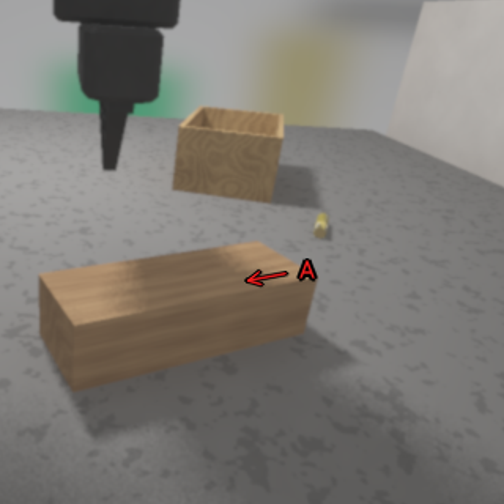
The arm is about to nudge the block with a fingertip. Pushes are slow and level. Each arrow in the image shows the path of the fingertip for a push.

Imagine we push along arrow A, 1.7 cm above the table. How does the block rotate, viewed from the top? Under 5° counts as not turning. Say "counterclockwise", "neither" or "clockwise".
neither
